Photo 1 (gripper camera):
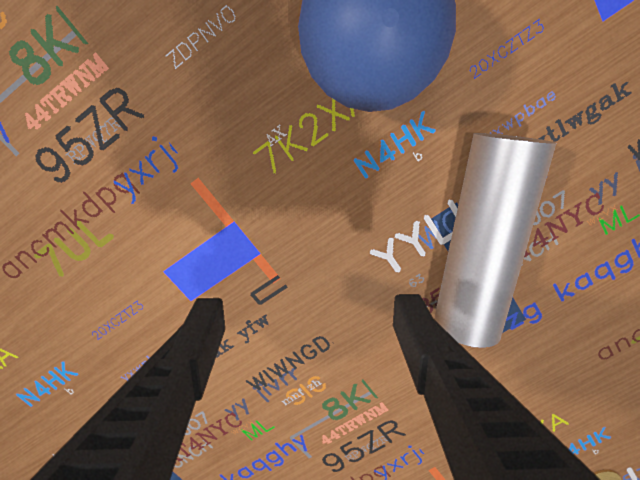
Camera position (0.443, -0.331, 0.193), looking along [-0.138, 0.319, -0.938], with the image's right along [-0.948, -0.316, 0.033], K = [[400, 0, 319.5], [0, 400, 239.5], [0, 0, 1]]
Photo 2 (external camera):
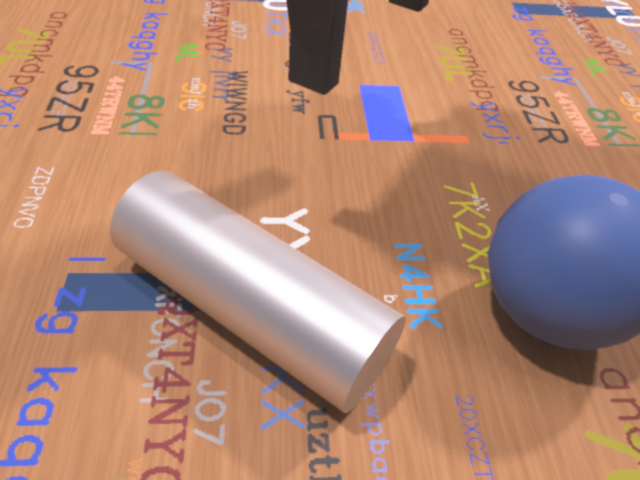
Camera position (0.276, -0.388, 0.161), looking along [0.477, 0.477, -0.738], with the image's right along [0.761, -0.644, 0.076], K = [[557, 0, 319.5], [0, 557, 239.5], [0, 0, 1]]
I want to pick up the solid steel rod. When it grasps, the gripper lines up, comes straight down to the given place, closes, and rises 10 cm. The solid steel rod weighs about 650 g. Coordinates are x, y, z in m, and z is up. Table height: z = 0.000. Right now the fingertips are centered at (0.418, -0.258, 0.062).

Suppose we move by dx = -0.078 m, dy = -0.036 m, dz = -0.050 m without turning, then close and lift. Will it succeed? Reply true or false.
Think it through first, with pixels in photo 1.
Open fingertips: (418, 240) and (545, 238)
Their height above the table: 0.012 m
Way in: clear.
The fingers overlap it by 0.021 m from their tips.
Width at the pads: 0.033 m
Once gripped, the pads press on it about 5° from head-on.
Weight: about 650 g
Center of mass: (487, 241), 0.001 m horizontally from the middle of where it's gripped
The pads can hold that.
Answer: true

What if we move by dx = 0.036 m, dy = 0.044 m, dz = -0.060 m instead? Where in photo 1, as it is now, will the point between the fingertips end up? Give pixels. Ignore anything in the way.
(219, 306)
